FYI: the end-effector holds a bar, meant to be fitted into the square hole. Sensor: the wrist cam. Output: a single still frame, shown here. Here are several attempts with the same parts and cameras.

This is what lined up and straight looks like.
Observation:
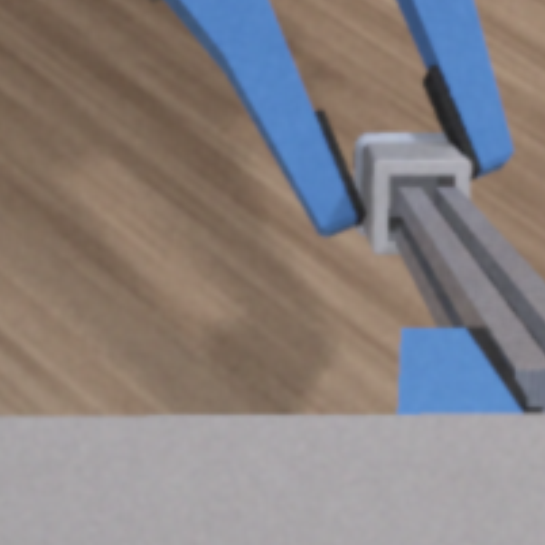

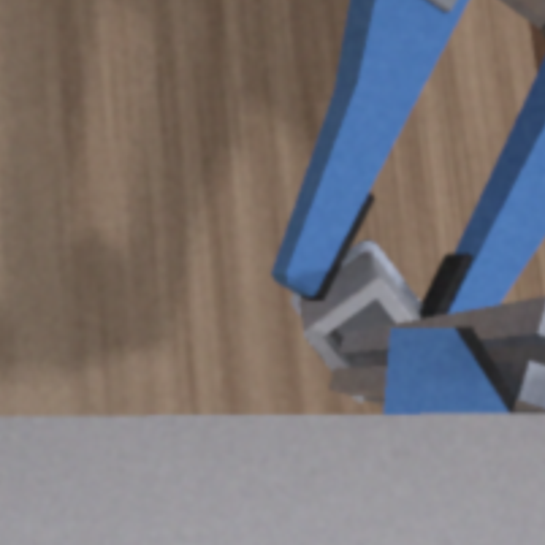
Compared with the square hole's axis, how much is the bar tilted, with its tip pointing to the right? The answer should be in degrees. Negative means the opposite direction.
-12.5

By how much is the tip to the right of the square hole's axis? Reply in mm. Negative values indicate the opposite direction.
-2
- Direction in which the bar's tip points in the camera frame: [-0.14, 0.02, 0.99]

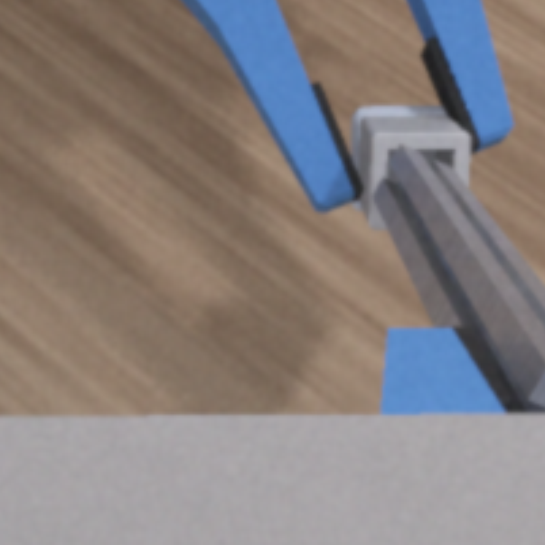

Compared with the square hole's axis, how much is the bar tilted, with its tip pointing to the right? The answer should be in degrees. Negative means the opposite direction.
-1.4

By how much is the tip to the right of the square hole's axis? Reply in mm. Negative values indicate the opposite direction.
-2
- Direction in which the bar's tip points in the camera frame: [-0.05, -0.38, 0.92]
